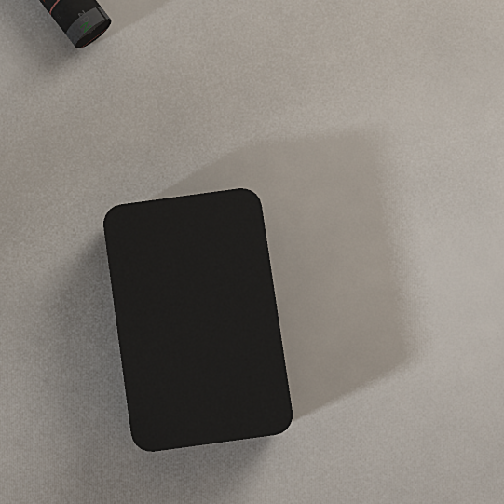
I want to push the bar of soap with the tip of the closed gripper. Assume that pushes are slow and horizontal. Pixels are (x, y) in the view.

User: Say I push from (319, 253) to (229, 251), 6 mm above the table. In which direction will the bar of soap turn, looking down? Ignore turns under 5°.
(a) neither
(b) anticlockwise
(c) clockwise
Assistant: b
